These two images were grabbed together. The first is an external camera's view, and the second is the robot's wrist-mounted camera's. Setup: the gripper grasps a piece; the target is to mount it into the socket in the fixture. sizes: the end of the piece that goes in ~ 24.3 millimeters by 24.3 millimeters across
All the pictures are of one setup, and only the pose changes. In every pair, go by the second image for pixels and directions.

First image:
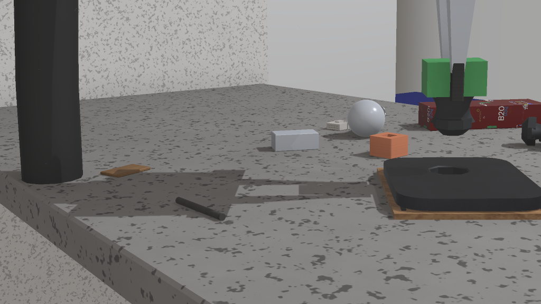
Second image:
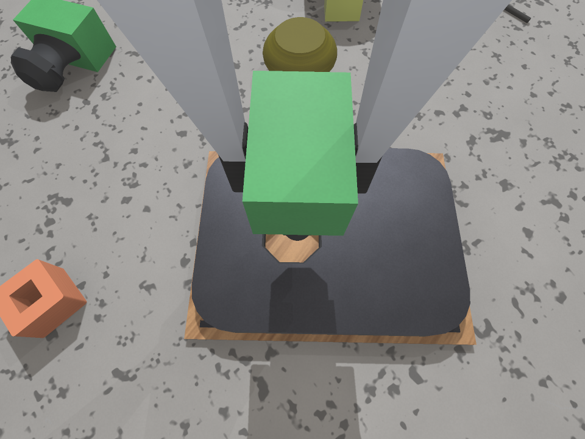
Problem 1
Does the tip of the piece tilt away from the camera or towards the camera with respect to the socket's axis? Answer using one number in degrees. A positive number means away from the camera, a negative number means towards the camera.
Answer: 1
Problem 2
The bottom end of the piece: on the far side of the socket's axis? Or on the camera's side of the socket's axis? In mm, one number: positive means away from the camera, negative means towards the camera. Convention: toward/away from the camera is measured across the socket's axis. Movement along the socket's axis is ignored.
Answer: 0.8
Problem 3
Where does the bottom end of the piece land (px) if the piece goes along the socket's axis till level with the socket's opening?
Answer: (297, 232)

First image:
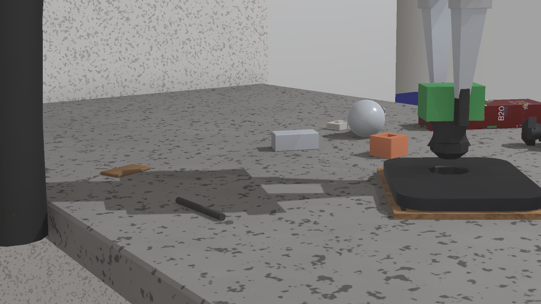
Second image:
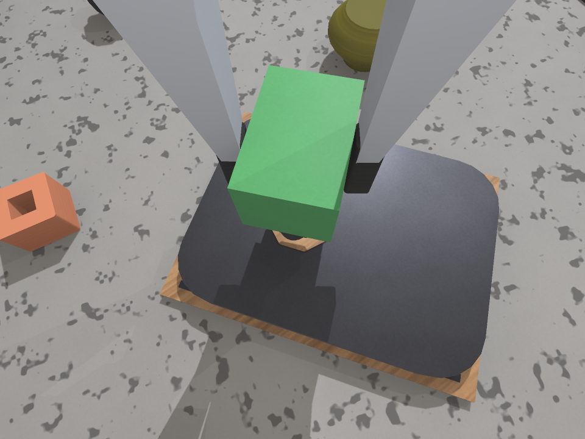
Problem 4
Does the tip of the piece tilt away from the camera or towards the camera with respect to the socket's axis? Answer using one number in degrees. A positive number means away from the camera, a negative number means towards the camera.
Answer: 0
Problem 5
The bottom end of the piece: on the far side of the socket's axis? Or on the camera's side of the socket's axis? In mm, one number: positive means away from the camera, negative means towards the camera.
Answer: -0.2
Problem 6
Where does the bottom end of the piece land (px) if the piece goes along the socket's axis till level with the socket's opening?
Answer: (299, 219)

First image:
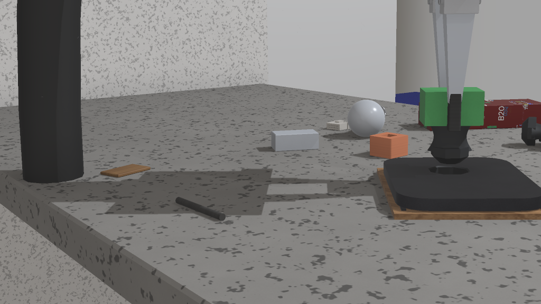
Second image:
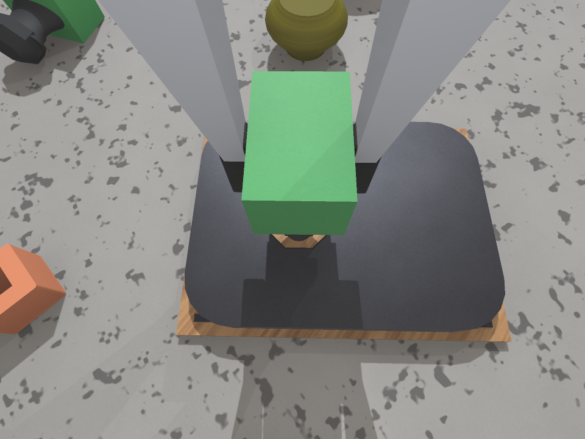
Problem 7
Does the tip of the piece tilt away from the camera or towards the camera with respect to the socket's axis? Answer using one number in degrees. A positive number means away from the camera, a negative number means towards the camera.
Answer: 0
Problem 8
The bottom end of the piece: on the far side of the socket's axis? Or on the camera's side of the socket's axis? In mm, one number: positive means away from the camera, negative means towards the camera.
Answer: 0.0
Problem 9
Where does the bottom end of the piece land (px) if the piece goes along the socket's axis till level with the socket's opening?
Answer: (299, 216)

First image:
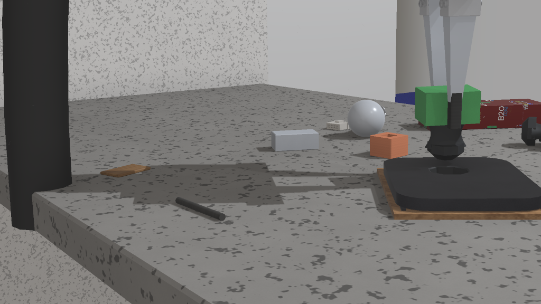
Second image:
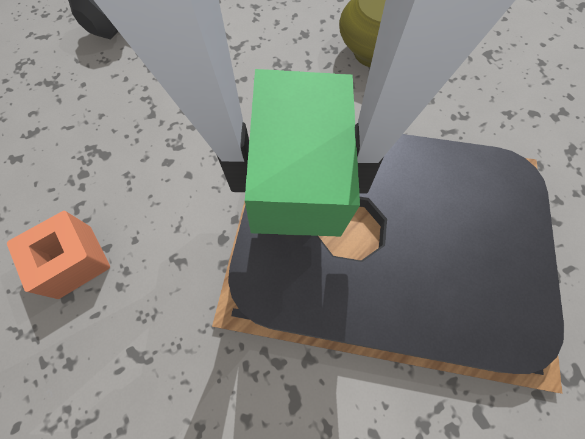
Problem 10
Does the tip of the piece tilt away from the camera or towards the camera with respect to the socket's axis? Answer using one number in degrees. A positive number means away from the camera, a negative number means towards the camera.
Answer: 0
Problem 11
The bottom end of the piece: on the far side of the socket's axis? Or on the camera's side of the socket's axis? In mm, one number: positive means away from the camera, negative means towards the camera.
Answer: 0.8
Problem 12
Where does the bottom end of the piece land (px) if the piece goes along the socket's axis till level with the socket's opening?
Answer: (292, 214)
